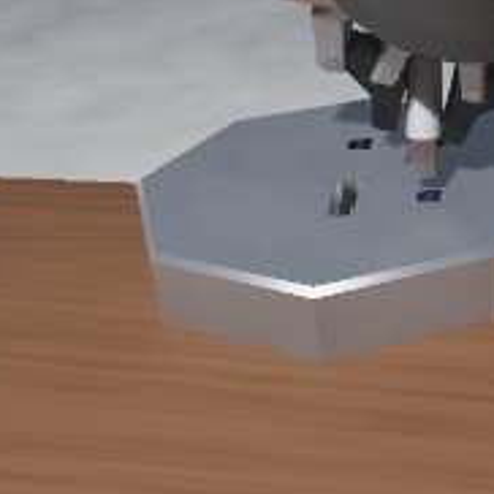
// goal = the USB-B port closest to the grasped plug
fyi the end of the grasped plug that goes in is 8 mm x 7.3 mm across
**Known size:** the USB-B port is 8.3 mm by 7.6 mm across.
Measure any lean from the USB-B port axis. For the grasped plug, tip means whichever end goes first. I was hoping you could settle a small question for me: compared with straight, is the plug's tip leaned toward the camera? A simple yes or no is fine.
Yes
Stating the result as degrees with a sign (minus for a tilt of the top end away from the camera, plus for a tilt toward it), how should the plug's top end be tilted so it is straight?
+6.8°
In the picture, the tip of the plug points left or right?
left
